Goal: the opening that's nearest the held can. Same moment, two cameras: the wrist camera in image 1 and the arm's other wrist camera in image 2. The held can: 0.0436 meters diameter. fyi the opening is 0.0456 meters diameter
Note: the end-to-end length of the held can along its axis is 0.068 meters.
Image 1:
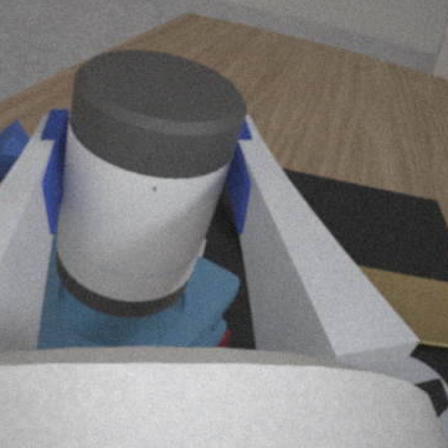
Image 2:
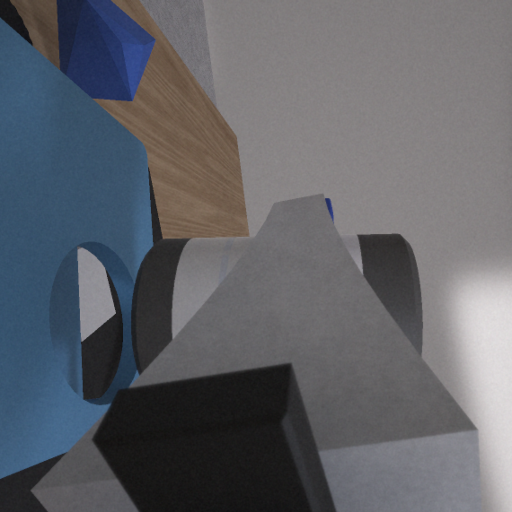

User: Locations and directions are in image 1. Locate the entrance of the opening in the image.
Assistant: (121, 295)
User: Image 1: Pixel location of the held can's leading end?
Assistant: (122, 267)
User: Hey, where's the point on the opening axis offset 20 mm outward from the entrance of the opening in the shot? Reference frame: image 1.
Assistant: (122, 257)
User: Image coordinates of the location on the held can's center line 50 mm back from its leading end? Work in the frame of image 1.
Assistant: (150, 141)
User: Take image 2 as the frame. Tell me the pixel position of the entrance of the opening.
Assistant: (104, 321)
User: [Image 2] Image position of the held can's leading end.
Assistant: (160, 317)
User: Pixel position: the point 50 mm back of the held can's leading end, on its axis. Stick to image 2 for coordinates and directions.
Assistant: (342, 313)
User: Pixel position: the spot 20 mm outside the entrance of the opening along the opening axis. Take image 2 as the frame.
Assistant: (172, 312)
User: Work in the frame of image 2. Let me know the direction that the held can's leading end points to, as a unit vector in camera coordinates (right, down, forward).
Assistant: [-1.00, 0.02, -0.01]
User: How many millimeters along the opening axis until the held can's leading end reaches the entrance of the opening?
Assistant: 17 mm
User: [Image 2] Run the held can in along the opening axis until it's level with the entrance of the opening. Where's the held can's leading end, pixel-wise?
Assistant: (100, 325)
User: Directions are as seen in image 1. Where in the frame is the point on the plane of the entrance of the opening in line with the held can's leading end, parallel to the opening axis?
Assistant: (121, 299)
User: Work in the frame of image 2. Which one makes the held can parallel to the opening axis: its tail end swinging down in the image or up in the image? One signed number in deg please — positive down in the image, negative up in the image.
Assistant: -6
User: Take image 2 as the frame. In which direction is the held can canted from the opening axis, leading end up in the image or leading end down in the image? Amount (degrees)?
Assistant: Up, 6 degrees
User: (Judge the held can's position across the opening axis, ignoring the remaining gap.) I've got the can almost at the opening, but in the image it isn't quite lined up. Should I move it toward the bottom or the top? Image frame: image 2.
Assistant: top
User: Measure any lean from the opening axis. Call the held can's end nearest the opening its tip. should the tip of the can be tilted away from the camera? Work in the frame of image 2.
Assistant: yes
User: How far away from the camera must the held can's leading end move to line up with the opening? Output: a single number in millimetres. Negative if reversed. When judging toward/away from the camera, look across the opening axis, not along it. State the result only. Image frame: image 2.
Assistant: 2
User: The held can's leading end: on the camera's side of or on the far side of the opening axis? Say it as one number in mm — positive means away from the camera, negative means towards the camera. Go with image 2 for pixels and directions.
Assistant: -2
